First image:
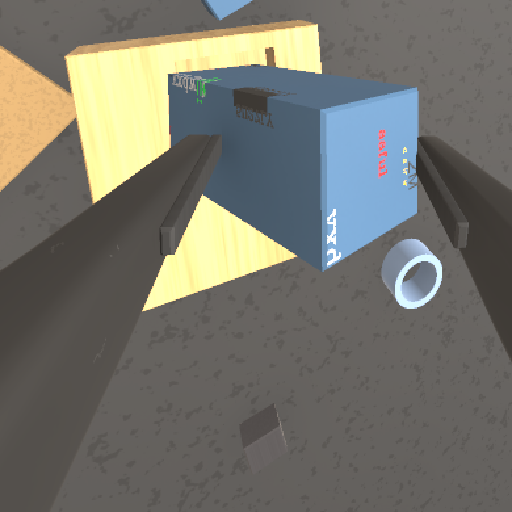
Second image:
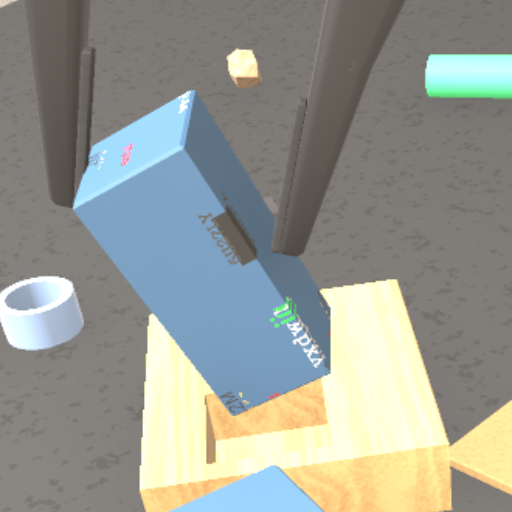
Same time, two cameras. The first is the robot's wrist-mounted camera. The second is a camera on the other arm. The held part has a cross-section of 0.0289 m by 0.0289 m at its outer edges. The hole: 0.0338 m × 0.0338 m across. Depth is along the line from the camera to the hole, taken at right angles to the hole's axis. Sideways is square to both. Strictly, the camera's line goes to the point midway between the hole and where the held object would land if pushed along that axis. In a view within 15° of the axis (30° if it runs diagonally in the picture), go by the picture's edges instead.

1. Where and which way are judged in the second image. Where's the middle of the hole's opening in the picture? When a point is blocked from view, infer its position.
(266, 419)

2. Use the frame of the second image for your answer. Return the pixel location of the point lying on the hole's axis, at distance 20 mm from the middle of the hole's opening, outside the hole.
(254, 355)

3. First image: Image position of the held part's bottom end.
(215, 114)

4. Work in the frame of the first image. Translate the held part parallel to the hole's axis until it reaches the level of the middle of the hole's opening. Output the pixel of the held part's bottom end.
(210, 99)

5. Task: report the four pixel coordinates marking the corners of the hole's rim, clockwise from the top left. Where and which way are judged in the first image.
(174, 61), (273, 46), (282, 133), (188, 155)

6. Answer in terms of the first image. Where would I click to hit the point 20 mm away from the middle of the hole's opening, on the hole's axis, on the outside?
(241, 116)

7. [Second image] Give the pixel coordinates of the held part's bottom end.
(283, 362)

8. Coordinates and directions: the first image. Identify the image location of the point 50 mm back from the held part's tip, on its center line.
(324, 151)

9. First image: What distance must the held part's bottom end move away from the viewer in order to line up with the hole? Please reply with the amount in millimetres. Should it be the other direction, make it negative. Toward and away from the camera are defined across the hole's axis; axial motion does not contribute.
3.4

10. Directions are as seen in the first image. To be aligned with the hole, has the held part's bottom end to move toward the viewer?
no

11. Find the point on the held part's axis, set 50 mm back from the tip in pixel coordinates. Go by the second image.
(174, 204)

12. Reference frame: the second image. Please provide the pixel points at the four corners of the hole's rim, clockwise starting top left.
(204, 394), (321, 377), (333, 445), (206, 464)

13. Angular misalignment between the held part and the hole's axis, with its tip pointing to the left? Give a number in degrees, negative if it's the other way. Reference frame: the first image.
22

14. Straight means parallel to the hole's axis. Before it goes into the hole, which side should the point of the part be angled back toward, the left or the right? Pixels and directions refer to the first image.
It should be angled back toward the right.

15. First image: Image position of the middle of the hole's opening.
(232, 99)

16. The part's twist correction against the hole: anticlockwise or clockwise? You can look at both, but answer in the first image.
The twist correction is anticlockwise.

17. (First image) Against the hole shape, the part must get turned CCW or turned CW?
CCW

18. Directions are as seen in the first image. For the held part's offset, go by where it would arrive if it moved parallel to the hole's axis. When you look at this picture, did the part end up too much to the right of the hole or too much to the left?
left

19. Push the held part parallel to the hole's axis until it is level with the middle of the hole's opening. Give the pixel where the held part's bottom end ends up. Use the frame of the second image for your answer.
(292, 418)

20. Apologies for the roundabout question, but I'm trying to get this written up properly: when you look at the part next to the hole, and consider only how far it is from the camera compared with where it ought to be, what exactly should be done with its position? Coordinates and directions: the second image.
Move it farther from the camera

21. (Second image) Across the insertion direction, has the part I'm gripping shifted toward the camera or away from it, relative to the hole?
It has shifted toward the camera.
